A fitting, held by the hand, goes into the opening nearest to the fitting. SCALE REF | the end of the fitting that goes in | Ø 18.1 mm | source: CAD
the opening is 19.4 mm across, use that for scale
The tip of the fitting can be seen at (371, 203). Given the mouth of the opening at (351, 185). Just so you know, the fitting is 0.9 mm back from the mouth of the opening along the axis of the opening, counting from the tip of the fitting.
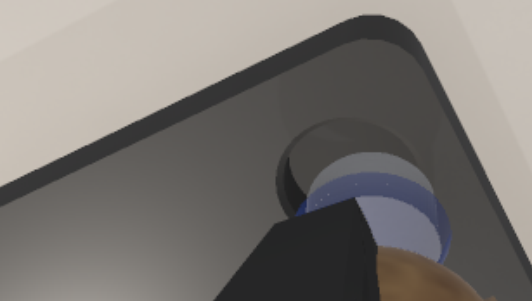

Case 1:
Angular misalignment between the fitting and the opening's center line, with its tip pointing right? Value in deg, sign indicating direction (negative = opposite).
-2
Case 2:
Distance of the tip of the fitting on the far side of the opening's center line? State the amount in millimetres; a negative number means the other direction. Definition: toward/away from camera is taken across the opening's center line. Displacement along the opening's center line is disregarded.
+2
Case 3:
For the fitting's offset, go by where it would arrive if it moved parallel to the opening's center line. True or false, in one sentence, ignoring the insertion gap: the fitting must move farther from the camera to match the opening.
False, it must not move farther from the camera.
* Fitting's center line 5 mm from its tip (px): (371, 224)
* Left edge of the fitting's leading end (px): (310, 200)
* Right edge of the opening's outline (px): (420, 190)
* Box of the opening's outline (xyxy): [283, 123, 420, 243]
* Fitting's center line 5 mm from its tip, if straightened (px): (370, 222)
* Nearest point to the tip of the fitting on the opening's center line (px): (351, 189)
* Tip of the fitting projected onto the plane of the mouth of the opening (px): (371, 200)
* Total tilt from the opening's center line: 5°
